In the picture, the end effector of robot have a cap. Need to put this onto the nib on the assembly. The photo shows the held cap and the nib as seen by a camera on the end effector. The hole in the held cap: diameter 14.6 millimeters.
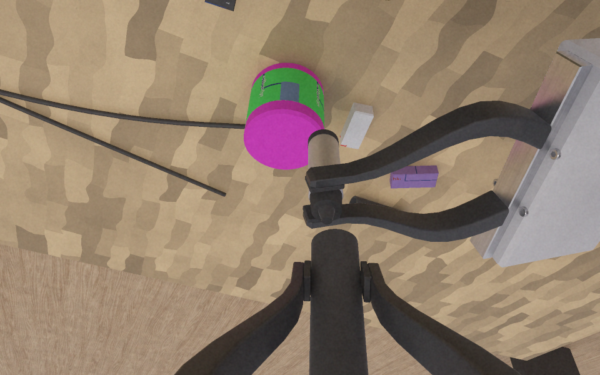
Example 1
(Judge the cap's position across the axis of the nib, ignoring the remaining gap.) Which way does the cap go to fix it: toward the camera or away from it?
Toward the camera, 4 mm.
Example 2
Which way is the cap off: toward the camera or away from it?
Away from the camera, 4 mm.
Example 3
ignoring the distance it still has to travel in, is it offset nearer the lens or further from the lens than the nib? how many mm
further from the lens, 4 mm
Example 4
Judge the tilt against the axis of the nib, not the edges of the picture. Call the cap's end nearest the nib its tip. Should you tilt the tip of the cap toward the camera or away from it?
away
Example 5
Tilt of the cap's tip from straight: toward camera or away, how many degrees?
Toward, 4°
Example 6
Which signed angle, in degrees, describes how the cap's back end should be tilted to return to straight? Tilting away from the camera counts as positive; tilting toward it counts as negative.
-4°
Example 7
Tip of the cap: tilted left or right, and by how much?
Right by 2°
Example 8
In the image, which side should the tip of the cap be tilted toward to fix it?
Left
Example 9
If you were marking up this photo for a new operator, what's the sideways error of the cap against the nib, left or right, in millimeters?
Right, 2 mm
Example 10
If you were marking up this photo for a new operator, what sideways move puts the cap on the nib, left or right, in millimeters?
Left, 2 mm
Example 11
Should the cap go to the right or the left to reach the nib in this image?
The left
